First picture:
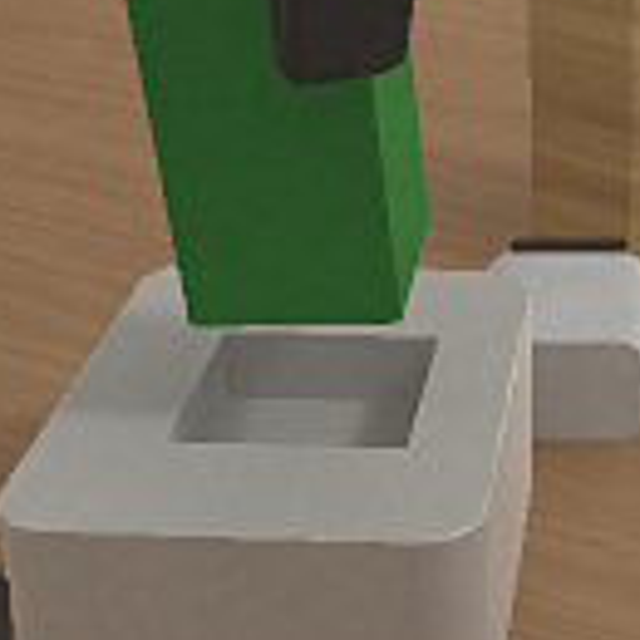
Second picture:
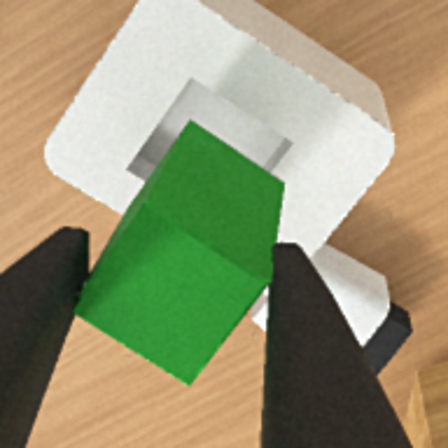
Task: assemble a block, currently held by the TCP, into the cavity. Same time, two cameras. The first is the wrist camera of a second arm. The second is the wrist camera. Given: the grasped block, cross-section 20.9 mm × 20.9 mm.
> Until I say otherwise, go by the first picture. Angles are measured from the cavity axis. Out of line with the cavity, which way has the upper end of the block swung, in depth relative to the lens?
Toward the lens
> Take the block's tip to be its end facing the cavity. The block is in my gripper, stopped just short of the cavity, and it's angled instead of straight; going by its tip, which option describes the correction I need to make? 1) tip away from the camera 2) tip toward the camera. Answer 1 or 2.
2
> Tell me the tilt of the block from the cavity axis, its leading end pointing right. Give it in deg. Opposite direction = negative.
4
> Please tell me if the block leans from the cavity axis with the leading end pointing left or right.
Right
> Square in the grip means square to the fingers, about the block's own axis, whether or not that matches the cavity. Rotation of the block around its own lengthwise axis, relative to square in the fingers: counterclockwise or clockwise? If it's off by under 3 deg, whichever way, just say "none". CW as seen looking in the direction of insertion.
Clockwise
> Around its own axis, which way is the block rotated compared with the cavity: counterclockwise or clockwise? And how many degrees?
0 deg
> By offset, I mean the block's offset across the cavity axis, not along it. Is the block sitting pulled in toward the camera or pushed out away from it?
Pushed out away from the camera, 1.2 mm.
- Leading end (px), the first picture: (316, 274)
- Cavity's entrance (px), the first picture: (310, 386)
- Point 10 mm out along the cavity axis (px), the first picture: (304, 301)
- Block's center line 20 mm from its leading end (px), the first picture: (288, 96)
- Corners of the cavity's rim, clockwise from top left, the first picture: (224, 331), (439, 337), (406, 448), (165, 441)
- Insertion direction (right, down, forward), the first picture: [-0.02, 0.90, 0.44]
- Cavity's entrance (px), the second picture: (209, 156)
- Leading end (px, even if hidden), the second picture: (206, 193)
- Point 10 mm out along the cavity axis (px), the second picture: (204, 179)
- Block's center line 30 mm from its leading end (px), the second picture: (178, 268)
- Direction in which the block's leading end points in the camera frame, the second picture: [0.04, -0.26, 0.97]
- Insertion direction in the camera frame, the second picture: [-0.01, -0.35, 0.94]
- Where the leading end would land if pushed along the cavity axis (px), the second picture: (212, 164)
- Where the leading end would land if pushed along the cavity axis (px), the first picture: (323, 379)
